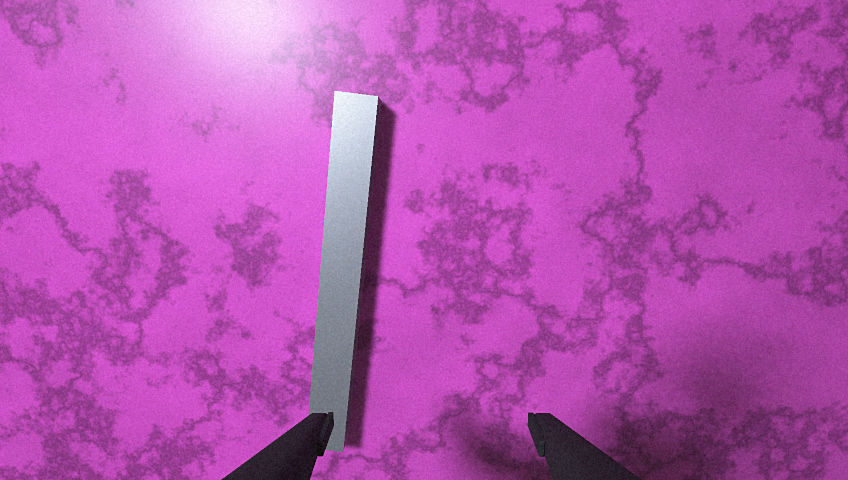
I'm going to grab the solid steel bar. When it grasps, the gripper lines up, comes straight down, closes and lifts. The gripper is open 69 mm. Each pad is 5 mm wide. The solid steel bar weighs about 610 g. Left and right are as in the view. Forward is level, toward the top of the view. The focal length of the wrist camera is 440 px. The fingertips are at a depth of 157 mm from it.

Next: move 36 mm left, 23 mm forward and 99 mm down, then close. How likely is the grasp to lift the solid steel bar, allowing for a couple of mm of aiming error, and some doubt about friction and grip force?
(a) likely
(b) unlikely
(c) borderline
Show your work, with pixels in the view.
Open fingertips: (306, 280) and (427, 279)
Their height above the table: 6 mm
Way in: clear.
The fingers overlap it by 12 mm from their tips.
Width at the pads: 22 mm
Once gripped, the pads press on it about 5° from head-on.
Weight: about 610 g
Center of mass: (342, 280), 0 mm horizontally from the middle of where it's gripped
The pads can hold that.
Answer: a

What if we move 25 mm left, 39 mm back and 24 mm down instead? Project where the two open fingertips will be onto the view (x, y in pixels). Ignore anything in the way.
(291, 468) and (453, 468)

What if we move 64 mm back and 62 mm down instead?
(363, 462) and (496, 462)

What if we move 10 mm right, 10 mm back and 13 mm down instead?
(368, 423) and (545, 423)

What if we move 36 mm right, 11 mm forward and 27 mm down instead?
(434, 357) and (603, 357)
